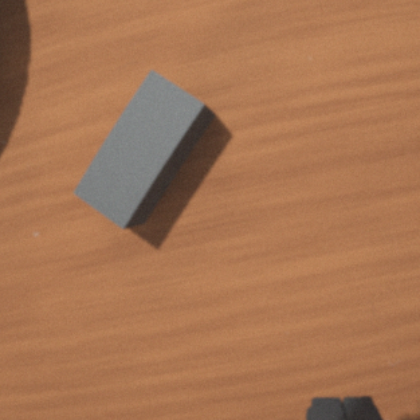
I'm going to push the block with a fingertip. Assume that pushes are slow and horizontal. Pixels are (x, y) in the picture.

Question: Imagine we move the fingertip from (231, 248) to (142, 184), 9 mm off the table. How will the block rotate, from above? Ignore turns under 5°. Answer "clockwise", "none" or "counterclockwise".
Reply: clockwise

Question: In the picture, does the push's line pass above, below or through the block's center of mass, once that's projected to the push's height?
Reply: Below it

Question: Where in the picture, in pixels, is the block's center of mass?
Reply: (146, 151)
